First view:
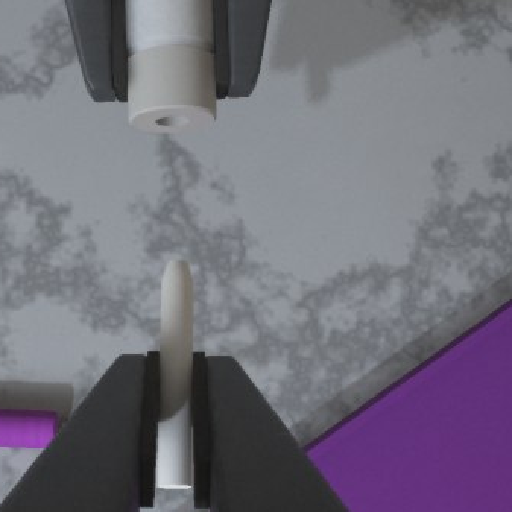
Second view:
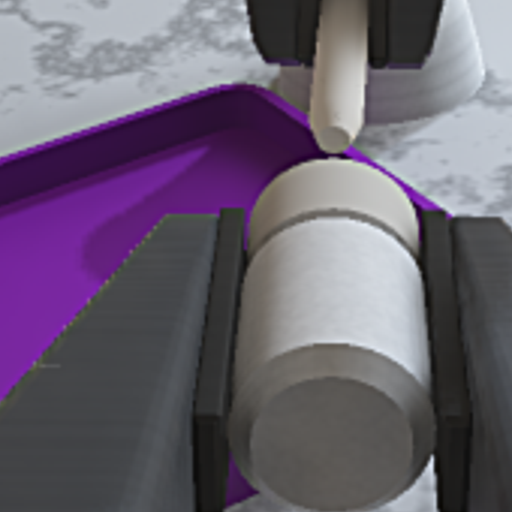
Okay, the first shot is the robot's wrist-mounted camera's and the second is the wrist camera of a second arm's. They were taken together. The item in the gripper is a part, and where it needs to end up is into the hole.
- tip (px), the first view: [177, 263]
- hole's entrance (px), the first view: [172, 121]
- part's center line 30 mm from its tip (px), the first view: [175, 449]
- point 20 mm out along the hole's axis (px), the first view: [177, 246]
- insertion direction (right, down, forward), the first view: [-0.03, -1.00, 0.02]
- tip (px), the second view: [333, 139]
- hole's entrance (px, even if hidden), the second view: [333, 233]
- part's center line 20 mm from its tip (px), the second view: [344, 21]
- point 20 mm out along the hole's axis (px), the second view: [334, 135]
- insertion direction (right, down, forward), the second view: [0.00, 0.47, -0.88]
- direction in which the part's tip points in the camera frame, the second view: [-0.06, 0.67, -0.74]
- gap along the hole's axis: 2.25 cm
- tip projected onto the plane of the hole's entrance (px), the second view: [333, 250]
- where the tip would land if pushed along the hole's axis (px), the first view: [172, 124]

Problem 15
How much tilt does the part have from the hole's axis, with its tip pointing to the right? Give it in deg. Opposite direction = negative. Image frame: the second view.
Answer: -3

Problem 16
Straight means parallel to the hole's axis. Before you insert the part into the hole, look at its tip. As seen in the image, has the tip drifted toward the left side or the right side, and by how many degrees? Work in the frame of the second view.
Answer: The left side, 3 degrees

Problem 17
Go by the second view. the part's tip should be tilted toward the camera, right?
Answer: yes

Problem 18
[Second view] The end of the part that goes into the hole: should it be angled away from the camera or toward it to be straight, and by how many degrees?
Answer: Toward the camera, 14°

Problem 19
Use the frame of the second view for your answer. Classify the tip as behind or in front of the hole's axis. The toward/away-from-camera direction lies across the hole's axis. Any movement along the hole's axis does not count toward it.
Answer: behind

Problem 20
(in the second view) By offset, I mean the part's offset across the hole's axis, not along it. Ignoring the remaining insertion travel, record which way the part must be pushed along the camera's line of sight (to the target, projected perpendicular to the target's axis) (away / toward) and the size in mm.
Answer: Toward, 1.5 mm

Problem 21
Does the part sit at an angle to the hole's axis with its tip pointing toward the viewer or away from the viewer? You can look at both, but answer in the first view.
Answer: away

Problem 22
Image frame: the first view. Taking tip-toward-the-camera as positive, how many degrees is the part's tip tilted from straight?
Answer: -14 degrees
